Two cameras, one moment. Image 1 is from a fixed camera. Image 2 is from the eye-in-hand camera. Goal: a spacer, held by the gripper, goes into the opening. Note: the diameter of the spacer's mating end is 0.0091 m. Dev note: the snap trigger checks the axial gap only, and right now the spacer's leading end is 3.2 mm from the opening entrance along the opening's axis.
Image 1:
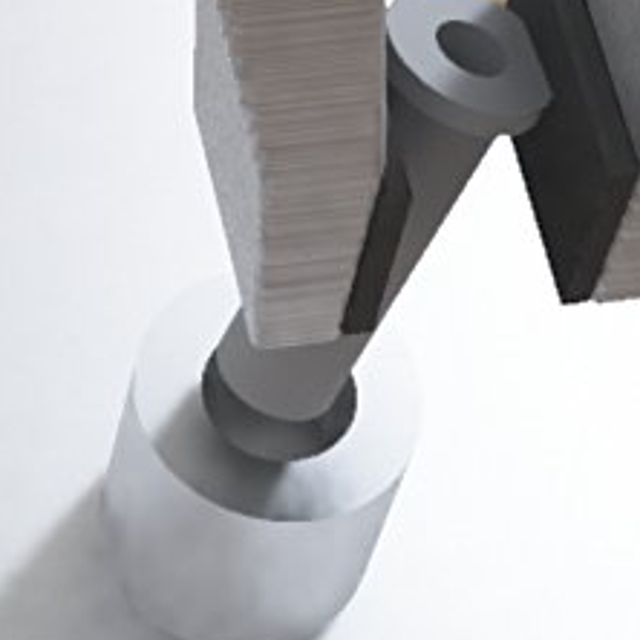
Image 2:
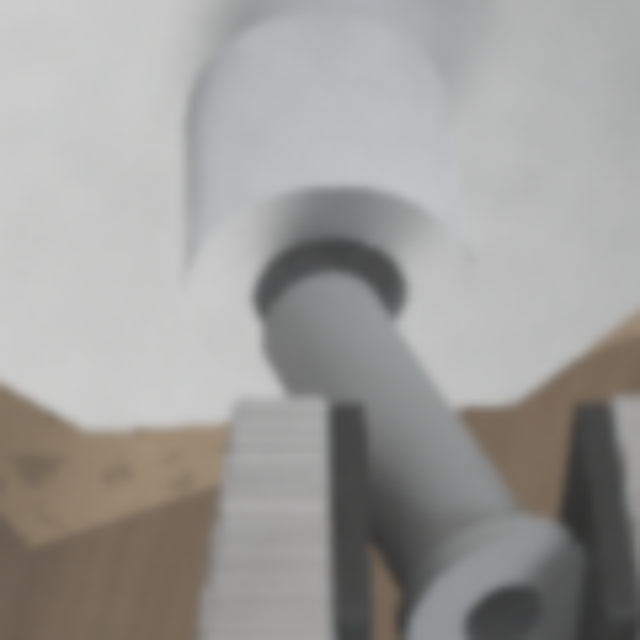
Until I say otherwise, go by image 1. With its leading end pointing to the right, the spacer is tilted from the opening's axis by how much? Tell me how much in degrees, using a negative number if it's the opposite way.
-10
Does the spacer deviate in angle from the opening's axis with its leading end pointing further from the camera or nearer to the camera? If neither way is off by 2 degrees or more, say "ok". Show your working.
Leading end at (275, 371)
30 mm back along its center line: (454, 76)
If it were straight, that would be at (352, 136)
The difference has a component of 104.2 px further from the camera
At about 12.36 px/mm, that's 104.2 / 12.36 = 8.4 mm
Its back end leans asin(8.4 / 30) = 16° that way, so its leading end points nearer to the camera
So: nearer
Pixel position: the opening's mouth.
(279, 391)
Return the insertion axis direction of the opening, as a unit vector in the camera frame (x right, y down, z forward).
[-0.21, 0.56, 0.80]
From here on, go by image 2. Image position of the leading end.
(320, 327)
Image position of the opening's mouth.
(330, 296)
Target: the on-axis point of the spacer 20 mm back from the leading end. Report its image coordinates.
(424, 493)
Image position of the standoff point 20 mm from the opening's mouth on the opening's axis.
(345, 503)
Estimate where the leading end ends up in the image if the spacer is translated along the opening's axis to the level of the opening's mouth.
(318, 297)
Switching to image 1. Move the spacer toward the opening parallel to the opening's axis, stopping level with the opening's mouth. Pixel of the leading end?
(268, 393)
